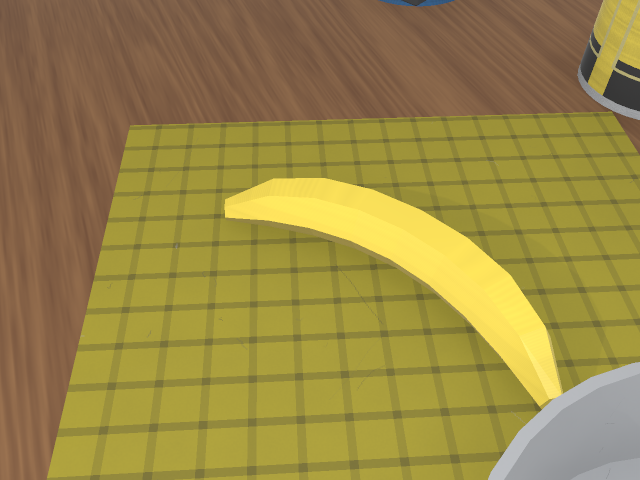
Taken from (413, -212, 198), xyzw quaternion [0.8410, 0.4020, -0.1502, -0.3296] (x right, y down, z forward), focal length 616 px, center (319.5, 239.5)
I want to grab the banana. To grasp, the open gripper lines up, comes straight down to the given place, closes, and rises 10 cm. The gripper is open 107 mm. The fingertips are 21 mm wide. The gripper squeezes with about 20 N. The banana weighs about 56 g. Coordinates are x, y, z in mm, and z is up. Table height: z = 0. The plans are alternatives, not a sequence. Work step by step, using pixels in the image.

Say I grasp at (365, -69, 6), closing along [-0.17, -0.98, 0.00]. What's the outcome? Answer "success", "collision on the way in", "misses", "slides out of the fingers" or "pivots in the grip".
Open fingertips: (409, 400) and (630, 283)
Their height above the table: 6 mm
Way in: clear.
The fingers overlap it by 15 mm from their tips.
Width at the pads: 23 mm
Once gripped, the pads press on it about 5° from head-on.
Weight: about 56 g
Center of mass: (399, 250), 58 mm horizontally from the middle of where it's gripped
The pads can hold that.
Answer: success

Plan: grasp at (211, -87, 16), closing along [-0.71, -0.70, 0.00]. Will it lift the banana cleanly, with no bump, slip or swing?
Open fingertips: (141, 124) and (362, 141)
Their height above the table: 16 mm
Way in: clear.
Between the pads: nothing. They close 21 mm to the side of it.
Answer: No.

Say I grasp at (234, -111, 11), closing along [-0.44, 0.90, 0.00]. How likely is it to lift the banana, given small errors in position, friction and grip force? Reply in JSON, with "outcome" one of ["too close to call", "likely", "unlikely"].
Open fingertips: (167, 272) and (289, 122)
Their height above the table: 11 mm
Way in: clear.
The fingers overlap it by 4 mm from their tips.
They meet a corner or a slope.
That's too steep for friction to hold.
Answer: {"outcome": "unlikely"}

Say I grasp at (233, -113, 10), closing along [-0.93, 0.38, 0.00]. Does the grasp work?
Open fingertips: (210, 119) and (260, 278)
Their height above the table: 10 mm
Way in: clear.
The fingers overlap it by 7 mm from their tips.
They meet a corner or a slope.
That's too steep for friction to hold.
Answer: No.

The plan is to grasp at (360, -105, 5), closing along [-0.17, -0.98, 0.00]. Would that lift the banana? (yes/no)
Open fingertips: (318, 454) and (564, 322)
Their height above the table: 5 mm
Way in: clear.
The fingers overlap it by 16 mm from their tips.
Width at the pads: 29 mm
Once gripped, the pads press on it about 5° from head-on.
Weight: about 56 g
Center of mass: (399, 250), 59 mm horizontally from the middle of where it's gripped
The pads can hold that.
Answer: yes
